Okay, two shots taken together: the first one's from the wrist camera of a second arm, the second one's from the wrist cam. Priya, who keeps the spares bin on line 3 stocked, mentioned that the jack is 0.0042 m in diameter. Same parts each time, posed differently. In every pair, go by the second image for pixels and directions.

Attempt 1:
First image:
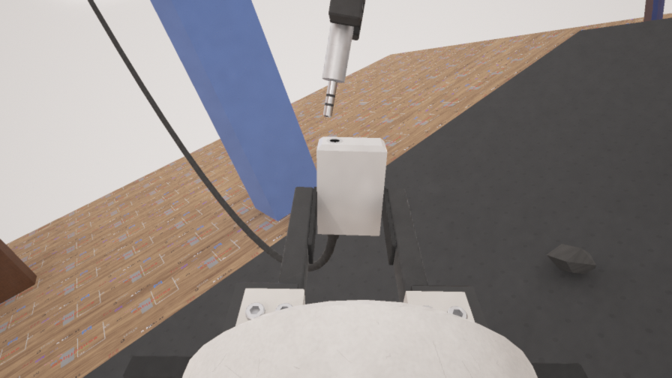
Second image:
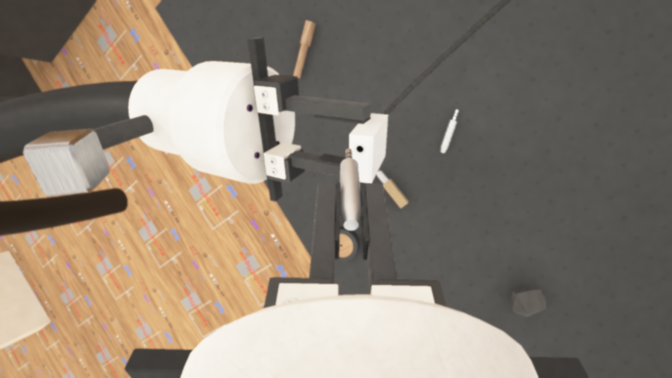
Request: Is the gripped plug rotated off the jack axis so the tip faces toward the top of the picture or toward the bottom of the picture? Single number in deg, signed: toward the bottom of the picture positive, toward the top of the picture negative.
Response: -8.2
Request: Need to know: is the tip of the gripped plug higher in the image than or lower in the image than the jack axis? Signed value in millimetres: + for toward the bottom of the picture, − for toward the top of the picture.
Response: -3
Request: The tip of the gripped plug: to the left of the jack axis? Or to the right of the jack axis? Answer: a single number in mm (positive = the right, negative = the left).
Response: -3
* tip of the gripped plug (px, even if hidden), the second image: (349, 150)
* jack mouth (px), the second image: (359, 149)
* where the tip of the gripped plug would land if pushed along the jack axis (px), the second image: (354, 143)
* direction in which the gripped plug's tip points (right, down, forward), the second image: [0.02, -0.62, 0.78]

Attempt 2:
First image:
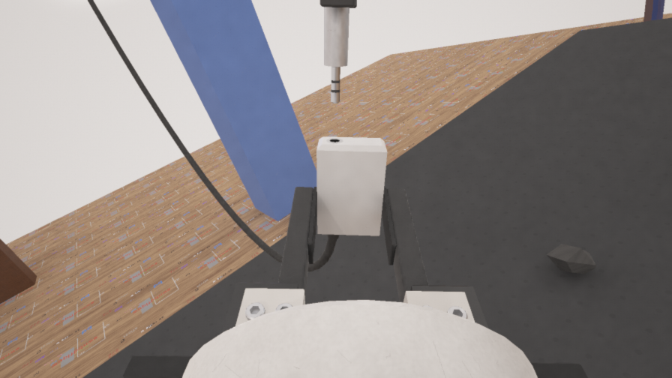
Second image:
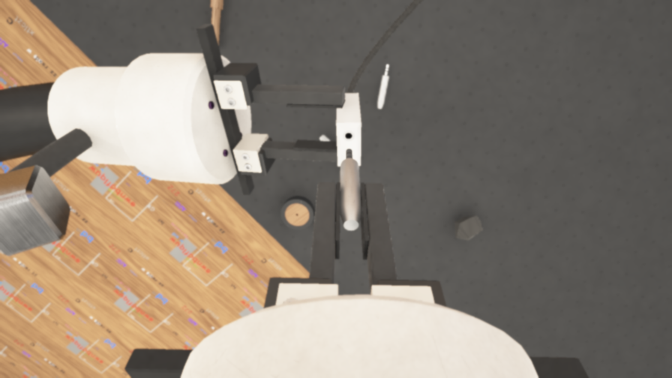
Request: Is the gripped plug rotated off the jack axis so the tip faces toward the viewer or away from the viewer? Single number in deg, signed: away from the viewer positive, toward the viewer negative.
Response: 0.0
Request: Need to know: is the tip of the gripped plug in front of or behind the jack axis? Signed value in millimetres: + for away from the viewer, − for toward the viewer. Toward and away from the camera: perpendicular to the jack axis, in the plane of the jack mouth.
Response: 0
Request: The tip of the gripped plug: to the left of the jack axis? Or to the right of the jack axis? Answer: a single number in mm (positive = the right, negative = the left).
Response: 0
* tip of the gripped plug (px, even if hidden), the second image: (349, 150)
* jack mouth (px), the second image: (348, 135)
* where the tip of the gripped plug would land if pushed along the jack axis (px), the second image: (348, 135)
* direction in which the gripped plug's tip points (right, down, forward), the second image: [0.02, -0.62, 0.78]

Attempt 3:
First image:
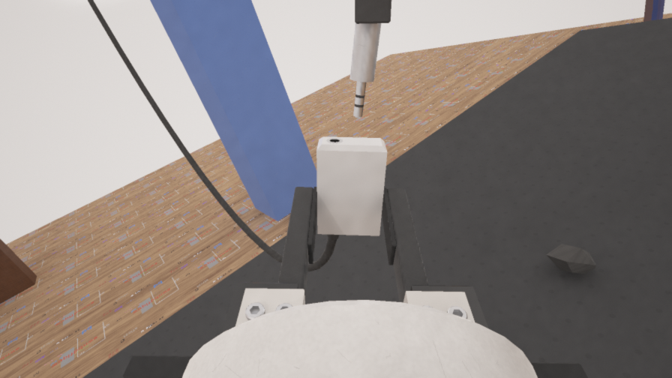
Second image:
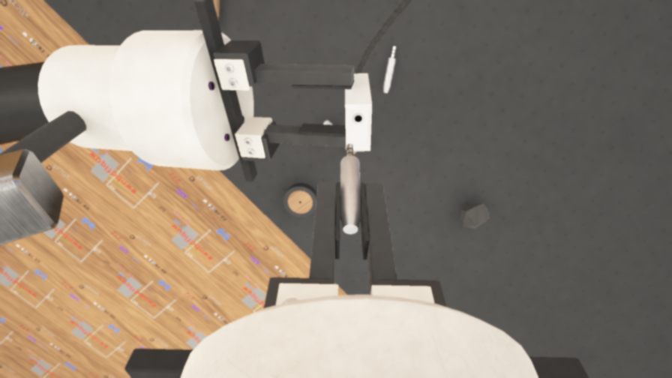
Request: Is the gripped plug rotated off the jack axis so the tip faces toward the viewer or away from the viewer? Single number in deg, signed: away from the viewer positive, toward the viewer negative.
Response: -3.7
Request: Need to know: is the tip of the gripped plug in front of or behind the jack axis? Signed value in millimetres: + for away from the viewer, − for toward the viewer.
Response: 9
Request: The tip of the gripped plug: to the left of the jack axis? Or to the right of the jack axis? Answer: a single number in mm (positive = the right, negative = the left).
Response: -5
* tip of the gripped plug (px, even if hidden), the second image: (350, 145)
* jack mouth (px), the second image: (358, 118)
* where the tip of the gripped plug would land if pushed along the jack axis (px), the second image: (349, 133)
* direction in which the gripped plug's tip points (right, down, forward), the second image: [0.03, -0.70, 0.71]

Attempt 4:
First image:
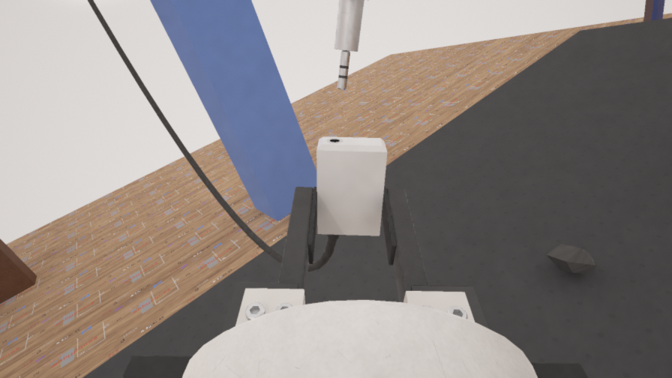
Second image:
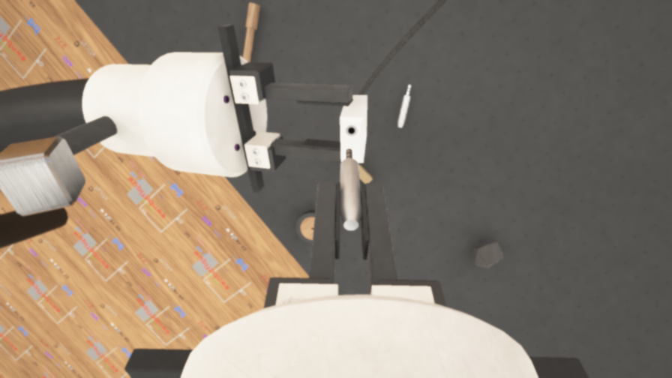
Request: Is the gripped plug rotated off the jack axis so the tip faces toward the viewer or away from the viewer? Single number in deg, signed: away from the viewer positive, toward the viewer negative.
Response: -4.1
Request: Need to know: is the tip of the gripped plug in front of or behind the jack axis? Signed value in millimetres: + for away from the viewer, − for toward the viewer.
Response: 2
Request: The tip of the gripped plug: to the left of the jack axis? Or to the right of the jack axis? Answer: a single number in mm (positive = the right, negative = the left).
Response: 1
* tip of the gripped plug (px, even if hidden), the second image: (349, 150)
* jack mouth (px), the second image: (351, 130)
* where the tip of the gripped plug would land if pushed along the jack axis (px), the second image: (352, 134)
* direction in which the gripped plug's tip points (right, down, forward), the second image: [0.02, -0.62, 0.78]
